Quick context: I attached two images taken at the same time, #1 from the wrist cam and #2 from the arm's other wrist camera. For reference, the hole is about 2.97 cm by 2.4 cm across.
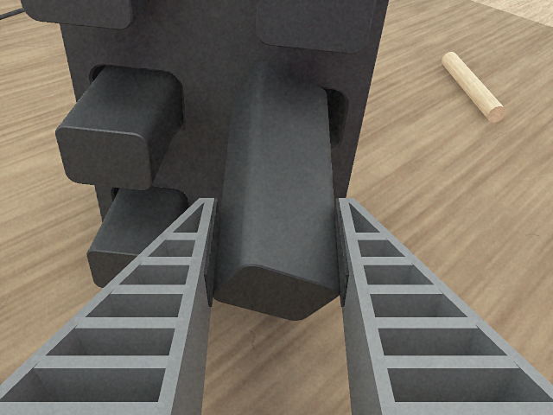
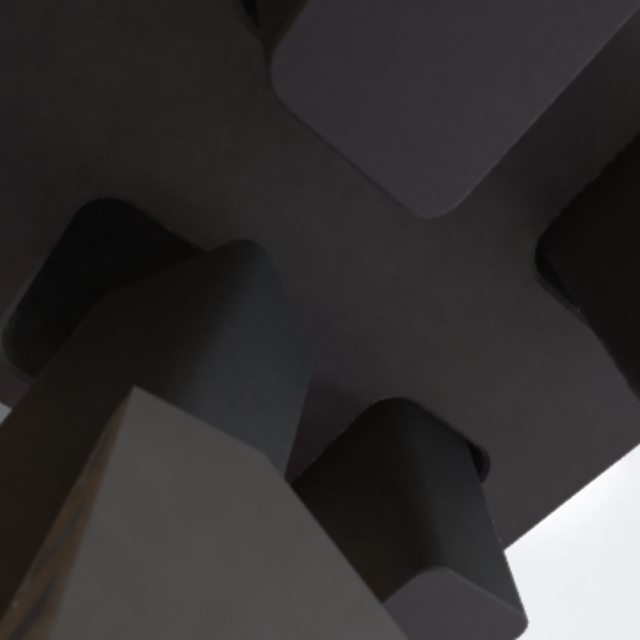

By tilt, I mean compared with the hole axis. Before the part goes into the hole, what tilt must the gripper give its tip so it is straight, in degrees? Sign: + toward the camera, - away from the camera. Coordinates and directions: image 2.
+2°

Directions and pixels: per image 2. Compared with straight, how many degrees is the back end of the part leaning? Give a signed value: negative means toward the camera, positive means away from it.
-2°

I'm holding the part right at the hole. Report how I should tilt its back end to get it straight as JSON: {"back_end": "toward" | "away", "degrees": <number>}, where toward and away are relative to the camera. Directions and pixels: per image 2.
{"back_end": "away", "degrees": 2}

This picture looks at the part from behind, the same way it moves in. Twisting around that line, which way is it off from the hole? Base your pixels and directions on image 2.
Clockwise.

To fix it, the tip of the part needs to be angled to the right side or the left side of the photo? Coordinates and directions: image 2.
It needs to be angled to the left side.

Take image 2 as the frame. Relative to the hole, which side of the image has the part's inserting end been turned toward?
Right

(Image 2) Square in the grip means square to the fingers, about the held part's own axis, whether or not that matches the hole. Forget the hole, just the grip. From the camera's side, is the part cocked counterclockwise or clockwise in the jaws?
clockwise

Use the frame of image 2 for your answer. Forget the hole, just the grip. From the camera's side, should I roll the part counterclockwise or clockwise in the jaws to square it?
counterclockwise

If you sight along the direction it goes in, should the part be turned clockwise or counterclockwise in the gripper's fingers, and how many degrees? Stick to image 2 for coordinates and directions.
Counterclockwise, 30 degrees

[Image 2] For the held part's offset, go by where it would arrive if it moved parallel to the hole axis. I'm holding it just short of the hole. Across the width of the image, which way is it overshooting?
To the right.

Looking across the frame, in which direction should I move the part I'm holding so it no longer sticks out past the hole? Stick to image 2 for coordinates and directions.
To the left.

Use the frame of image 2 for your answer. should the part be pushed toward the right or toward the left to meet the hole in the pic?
toward the left
